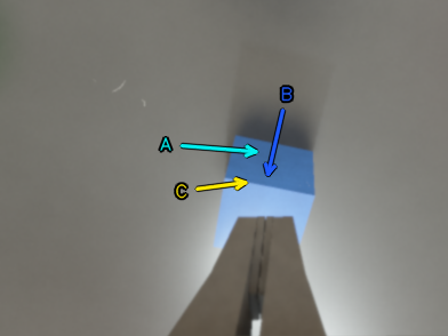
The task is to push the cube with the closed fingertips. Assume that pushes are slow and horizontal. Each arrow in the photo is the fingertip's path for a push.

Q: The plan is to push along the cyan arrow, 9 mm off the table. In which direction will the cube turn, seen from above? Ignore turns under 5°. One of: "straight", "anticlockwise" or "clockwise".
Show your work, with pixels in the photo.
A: The push goes from [182, 145] to [255, 151].
In the photo, it goes mostly right.
The center of mass is at [264, 197]. Projected to the push's height, it's at [266, 183].
The push's line passes above the center of mass.
Pushing right, above the center of mass, turns it clockwise.
Answer: clockwise
